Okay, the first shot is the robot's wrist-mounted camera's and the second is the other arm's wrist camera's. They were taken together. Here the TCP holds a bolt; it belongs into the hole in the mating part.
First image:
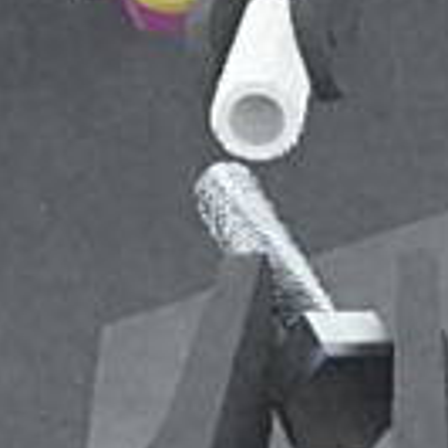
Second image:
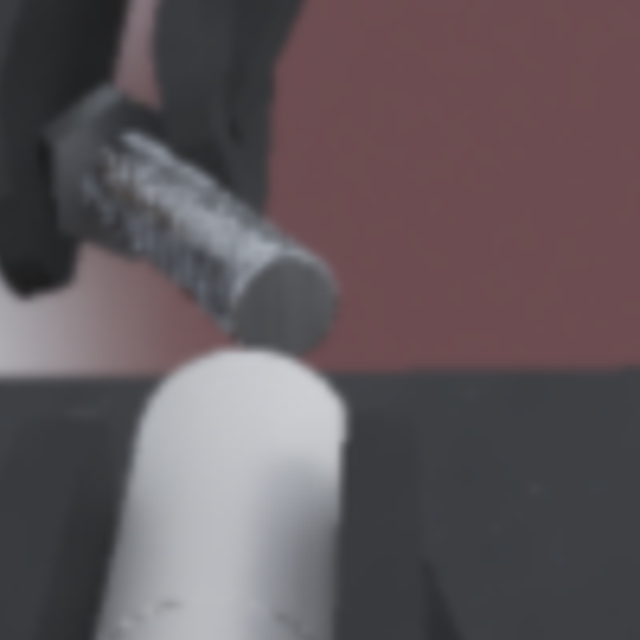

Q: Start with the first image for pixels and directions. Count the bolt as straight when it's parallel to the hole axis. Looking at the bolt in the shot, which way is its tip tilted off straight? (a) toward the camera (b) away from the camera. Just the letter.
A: b
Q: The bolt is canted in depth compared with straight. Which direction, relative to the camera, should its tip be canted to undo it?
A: Toward the camera
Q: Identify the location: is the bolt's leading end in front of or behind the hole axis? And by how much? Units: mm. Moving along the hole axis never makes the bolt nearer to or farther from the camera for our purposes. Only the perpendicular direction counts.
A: Behind, 0.6 mm
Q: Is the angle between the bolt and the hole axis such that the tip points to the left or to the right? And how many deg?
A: Left, 21°
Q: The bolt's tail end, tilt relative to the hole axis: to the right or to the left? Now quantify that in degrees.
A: Right, 21°
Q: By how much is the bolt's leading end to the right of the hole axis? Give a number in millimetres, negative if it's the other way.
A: -1.5
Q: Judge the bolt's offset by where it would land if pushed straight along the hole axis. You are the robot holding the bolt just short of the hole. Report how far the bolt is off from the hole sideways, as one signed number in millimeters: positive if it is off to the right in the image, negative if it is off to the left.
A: -1.5 mm
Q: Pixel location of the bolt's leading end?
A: (225, 190)
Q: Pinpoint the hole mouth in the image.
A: (256, 120)
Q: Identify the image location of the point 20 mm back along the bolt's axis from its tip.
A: (268, 266)
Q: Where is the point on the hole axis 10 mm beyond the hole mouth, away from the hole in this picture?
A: (248, 151)
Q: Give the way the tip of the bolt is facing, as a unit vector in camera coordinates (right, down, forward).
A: [-0.34, -0.30, 0.89]
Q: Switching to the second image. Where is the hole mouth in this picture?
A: (246, 447)
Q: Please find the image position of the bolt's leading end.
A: (285, 308)
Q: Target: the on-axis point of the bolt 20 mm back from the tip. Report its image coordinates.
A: (201, 239)
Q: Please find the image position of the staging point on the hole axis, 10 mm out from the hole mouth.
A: (254, 379)
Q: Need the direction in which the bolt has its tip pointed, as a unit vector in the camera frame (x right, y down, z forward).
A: [0.33, 0.14, -0.93]
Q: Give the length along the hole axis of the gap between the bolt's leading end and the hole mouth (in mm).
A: 20.9 mm
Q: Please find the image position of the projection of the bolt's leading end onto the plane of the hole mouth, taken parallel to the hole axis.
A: (272, 441)
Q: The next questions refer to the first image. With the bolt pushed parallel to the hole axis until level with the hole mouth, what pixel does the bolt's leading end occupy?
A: (245, 121)
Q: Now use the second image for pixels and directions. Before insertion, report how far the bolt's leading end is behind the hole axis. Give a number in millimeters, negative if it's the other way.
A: -0.6
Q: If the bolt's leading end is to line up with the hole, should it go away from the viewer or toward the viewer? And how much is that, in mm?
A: Away, 0.6 mm
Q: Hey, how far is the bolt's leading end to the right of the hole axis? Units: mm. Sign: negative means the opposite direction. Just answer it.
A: 1.5
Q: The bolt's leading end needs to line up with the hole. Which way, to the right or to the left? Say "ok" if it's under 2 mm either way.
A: ok
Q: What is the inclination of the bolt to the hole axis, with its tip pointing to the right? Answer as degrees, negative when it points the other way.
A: 20
